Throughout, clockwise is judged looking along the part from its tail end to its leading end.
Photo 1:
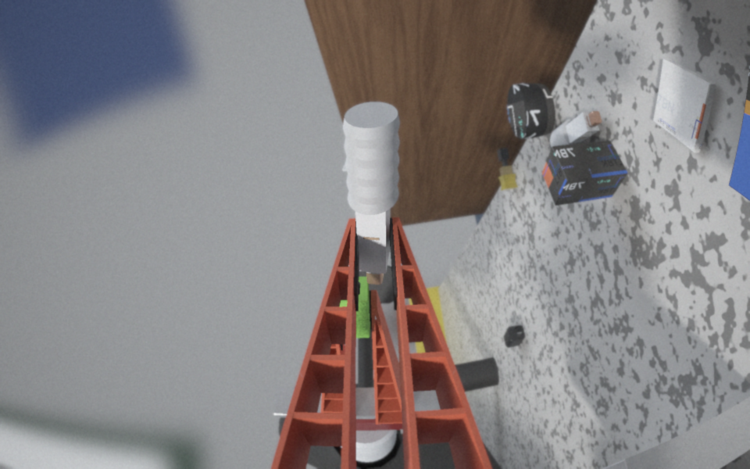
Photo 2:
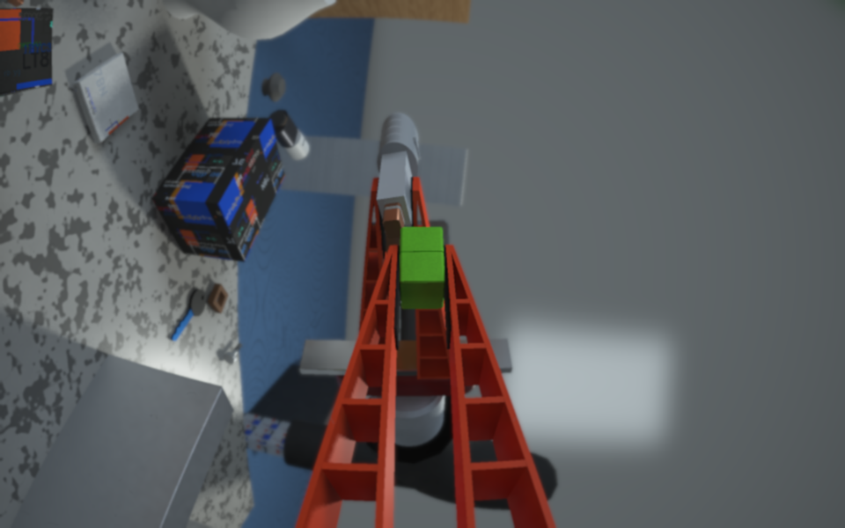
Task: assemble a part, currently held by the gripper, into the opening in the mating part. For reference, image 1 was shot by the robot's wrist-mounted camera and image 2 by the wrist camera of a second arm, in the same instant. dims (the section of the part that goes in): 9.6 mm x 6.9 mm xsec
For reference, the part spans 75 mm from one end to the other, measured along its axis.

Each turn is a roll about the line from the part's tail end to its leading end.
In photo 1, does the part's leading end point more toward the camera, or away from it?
Away

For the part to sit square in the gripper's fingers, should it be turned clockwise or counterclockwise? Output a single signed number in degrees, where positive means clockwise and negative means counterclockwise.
-9.3
